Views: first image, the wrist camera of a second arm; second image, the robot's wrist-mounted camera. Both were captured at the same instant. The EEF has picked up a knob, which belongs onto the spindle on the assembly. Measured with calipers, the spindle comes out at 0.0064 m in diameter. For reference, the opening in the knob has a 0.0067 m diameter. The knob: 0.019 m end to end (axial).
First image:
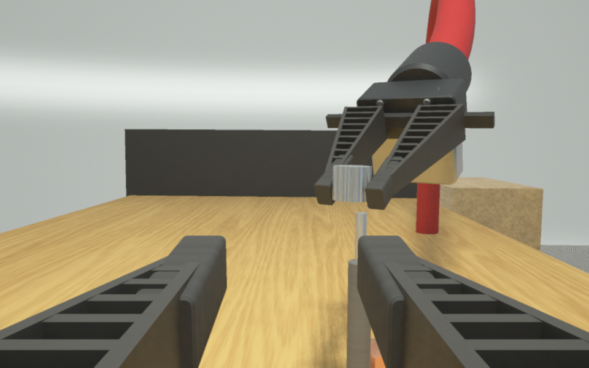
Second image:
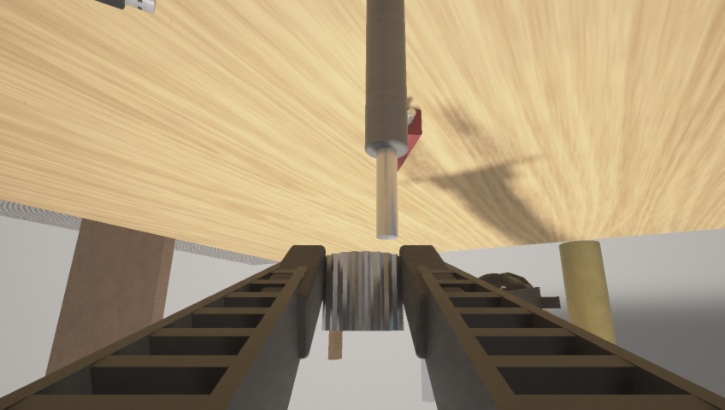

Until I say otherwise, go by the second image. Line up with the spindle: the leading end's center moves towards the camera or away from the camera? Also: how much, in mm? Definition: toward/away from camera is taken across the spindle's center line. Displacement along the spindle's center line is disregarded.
2.7 mm away
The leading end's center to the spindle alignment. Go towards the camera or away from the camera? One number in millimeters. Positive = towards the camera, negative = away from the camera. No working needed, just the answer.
-2.7
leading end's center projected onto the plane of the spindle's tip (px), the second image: [363, 235]
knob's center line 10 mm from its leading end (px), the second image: [362, 294]
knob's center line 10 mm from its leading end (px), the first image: [352, 182]
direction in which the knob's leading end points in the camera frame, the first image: [-0.01, 1.00, 0.09]
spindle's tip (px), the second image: [387, 237]
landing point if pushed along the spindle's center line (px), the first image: [351, 211]
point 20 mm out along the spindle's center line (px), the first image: [361, 177]
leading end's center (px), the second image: [362, 258]
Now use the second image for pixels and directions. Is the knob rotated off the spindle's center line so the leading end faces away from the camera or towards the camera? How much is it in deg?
0 degrees
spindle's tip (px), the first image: [361, 212]
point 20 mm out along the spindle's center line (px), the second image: [387, 308]
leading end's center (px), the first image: [351, 200]
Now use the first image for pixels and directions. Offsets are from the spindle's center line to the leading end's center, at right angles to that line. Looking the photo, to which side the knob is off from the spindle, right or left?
Left
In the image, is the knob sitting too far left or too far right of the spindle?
Left
